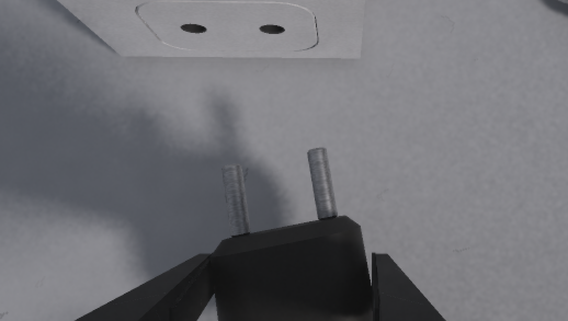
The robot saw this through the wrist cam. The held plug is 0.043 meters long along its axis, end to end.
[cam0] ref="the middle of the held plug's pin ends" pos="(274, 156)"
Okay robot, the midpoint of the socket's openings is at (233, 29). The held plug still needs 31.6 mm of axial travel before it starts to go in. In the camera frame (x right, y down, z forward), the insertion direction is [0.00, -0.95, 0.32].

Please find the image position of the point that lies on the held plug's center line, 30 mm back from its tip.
(295, 298)
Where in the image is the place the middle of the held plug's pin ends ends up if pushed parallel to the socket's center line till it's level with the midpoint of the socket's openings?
(280, 24)
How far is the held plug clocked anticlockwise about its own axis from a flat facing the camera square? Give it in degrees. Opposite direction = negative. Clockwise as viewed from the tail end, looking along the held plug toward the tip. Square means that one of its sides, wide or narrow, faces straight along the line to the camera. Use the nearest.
7
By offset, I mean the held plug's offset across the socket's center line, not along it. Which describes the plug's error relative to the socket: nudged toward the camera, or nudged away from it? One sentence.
It's nudged toward the camera.
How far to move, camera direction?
5.3 mm away from the camera.
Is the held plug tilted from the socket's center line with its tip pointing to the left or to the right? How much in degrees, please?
left, 12°
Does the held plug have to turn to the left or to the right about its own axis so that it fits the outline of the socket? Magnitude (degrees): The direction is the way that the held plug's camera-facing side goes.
right, 2°
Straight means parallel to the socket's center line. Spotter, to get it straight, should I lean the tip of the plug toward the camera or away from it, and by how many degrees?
Away from the camera, 3°
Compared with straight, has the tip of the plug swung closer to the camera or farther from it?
closer
